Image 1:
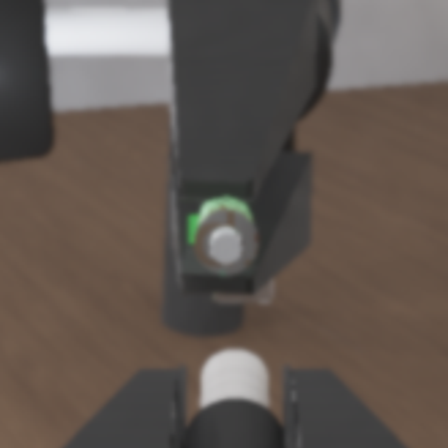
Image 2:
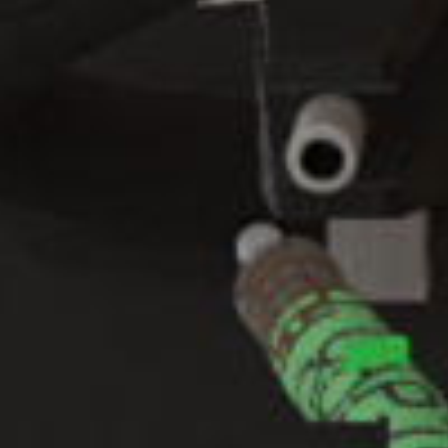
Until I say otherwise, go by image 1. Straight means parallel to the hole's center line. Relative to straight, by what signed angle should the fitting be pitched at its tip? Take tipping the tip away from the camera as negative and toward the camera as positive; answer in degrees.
-20°
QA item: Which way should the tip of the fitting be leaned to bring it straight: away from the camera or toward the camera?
The tip should be leaned 20° away from the camera.
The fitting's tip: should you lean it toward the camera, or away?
away
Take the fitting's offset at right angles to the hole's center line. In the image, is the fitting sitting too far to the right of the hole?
No
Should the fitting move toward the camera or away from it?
away
